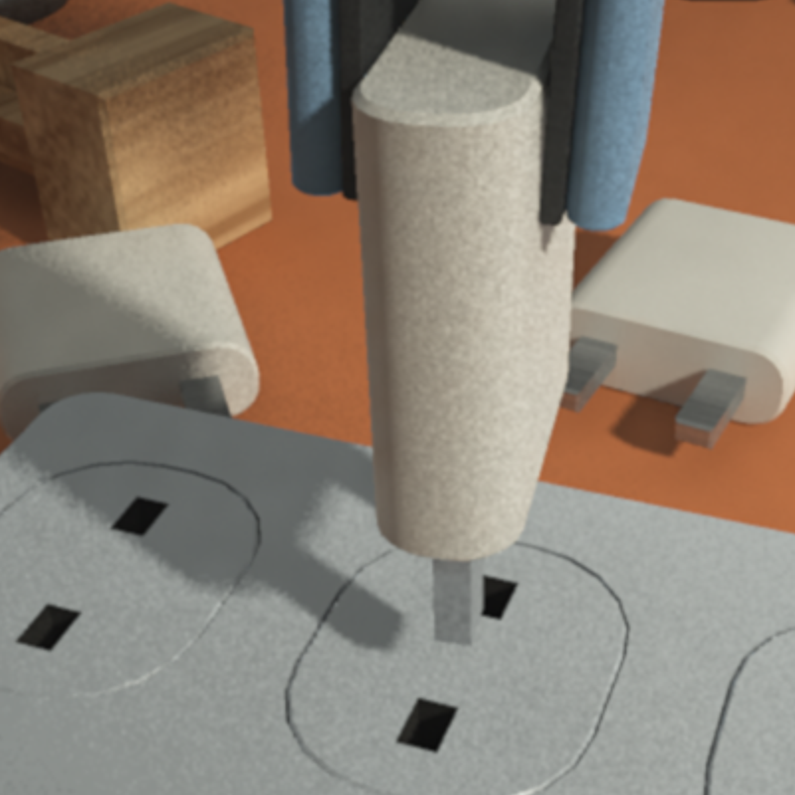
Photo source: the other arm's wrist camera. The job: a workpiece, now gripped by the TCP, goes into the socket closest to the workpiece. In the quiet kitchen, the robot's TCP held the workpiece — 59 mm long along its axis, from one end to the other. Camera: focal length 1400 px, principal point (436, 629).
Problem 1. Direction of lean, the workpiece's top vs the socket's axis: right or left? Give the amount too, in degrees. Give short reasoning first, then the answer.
Leading end at (478, 565)
50 mm back along its center line: (479, 130)
If it were straight, that would be at (484, 139)
The difference has a component of 4.7 px left
At about 11.15 px/mm, that's 4.7 / 11.15 = 0.4 mm
Its top leans asin(0.4 / 50) = 0° that way
Answer: 0°
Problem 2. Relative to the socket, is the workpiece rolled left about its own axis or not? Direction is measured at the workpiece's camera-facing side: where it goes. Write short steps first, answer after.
Across its leading end, its midline runs from (461, 563) to (495, 567)
Matched to the socket, that would run from (461, 562) to (495, 569)
So it's rolled about 7° right
Answer: No
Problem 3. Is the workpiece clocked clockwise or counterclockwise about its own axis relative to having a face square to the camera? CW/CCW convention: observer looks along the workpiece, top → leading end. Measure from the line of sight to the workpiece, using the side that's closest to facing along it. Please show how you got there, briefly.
Across its leading end, its midline runs from (461, 563) to (495, 567)
Square to the camera, that would run from (460, 565) to (496, 565)
So it's rolled about 11° clockwise
Answer: Clockwise
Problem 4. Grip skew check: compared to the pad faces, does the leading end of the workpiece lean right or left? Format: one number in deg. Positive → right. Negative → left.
3
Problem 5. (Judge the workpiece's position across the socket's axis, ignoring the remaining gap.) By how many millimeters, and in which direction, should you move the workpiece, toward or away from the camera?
7.0 mm toward the camera
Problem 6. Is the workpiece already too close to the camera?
No
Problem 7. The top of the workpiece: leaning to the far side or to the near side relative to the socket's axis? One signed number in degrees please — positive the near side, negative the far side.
-2
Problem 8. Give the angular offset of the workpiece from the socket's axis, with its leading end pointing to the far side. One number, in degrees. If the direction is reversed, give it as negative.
-2
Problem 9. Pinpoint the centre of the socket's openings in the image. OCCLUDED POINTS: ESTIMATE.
(460, 657)
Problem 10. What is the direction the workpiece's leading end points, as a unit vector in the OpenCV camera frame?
[0.02, 0.76, 0.66]
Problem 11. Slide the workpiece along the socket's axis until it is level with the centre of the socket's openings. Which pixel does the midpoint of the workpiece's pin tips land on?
(477, 616)
